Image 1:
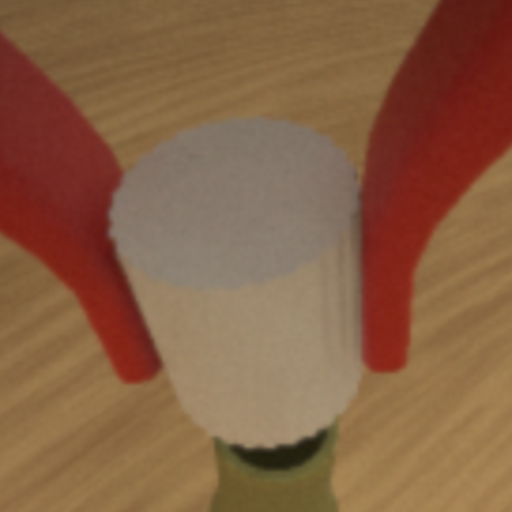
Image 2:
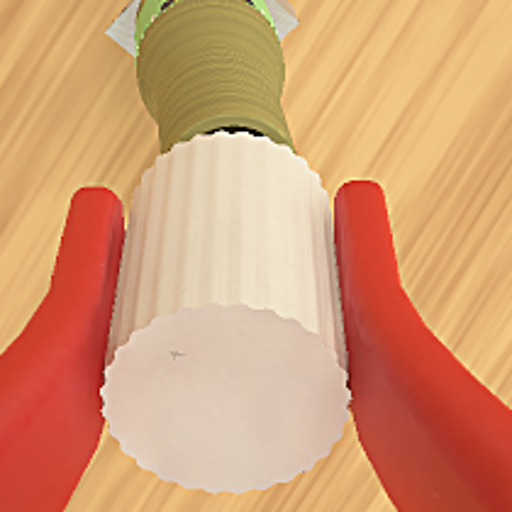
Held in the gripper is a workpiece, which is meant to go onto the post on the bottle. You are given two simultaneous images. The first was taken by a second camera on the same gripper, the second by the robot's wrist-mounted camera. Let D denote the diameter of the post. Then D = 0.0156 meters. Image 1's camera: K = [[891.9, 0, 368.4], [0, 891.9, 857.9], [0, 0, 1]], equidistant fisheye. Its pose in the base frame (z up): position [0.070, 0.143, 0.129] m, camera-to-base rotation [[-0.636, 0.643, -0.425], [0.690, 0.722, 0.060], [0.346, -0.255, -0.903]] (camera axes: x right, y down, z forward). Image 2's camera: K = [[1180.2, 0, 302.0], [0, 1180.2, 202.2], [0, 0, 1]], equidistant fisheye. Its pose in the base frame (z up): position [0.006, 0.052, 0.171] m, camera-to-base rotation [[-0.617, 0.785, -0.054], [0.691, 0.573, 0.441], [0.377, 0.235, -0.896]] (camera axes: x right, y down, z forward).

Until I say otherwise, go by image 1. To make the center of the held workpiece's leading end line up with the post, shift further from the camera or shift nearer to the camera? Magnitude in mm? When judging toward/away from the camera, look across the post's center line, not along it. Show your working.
Image 1: leading end at [267, 366], post at [276, 425]
Image 2: leading end at [230, 220], post at [231, 176]
Let g be the gap along the axis, d the offset away from image 1's camera, and s the offset to the right in image 1
s ≈ -1.1 mm
In image 1 it looks 6.8 mm out along the axis: 0.48 g + 0.88 d + 0.01 s = 6.8
In image 2 it looks 4.4 mm out along the axis: 0.48 g - 0.87 d + 0.1 s = 4.4
Solving: g = 11.8 mm, d = 1.3 mm
Final answer: 1.3 mm nearer

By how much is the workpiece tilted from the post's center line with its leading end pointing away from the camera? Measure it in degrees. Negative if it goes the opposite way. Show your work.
If it were straight, the workpiece would be seen about 33° from end-on
It's seen about 32° from end-on
Its rear end leans 33 - 32 = 1° nearer to the camera, so its leading end points further from the camera
Final answer: 1

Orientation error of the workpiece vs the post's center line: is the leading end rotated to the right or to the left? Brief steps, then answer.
Leading end at [267, 366]
20 mm back along its center line: [245, 259]
If it were straight, that would be at [269, 256]
The difference has a component of 23.9 px to the left
At about 11.02 px/mm, that's 23.9 / 11.02 = 2.2 mm
Its rear end leans asin(2.2 / 20) = 6° that way, so its leading end points to the right
Final answer: right

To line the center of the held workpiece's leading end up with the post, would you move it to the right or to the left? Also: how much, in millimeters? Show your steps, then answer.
Leading end at [267, 366], post at [276, 425]
Gap along the axis ≈ 11.8 mm
Pushed straight on, it lands at [267, 417]
Its miss has a component of 9.1 px to the left
Scale that way ≈ 8.19 px/mm
Offset = 9.1 / 8.19 = 1.1 mm
Final answer: 1.1 mm right
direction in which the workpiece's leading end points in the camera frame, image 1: [0.00, 0.00, 1.00]
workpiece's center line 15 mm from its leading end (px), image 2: [228, 305]
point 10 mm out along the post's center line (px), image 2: [240, 221]
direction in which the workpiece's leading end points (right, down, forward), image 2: [-0.04, -0.51, 0.86]
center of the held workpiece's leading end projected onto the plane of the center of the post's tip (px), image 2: [220, 167]

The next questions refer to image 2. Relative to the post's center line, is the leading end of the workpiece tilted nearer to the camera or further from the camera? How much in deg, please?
0°
